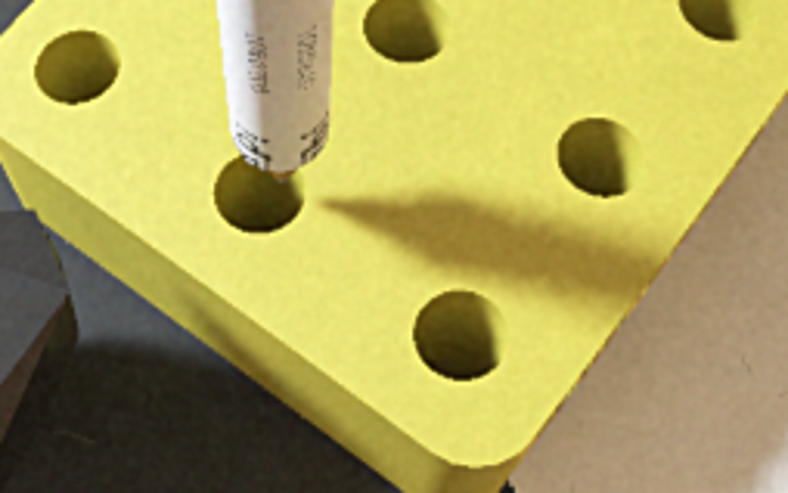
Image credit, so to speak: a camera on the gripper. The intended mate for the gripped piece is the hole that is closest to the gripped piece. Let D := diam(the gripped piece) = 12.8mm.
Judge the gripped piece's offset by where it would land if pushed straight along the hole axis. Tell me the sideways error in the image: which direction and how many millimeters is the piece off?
Right, 3.4 mm
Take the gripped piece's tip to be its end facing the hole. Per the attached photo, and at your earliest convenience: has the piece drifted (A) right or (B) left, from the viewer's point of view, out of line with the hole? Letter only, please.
A
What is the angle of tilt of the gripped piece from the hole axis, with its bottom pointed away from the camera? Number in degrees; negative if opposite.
0
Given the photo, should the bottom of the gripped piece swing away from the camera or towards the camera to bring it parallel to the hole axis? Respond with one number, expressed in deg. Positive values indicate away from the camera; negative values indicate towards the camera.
0
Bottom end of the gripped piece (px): (282, 178)
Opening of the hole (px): (259, 191)
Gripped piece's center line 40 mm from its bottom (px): (277, 28)
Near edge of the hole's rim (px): (263, 234)
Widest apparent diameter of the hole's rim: 93 px
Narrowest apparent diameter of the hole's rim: 83 px
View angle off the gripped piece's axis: 26°
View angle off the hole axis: 25°
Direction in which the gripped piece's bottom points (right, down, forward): [-0.02, 0.22, 0.98]
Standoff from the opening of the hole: 5.0 mm
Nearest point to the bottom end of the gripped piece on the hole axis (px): (258, 176)
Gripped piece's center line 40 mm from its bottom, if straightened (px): (271, 29)
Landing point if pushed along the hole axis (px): (283, 193)
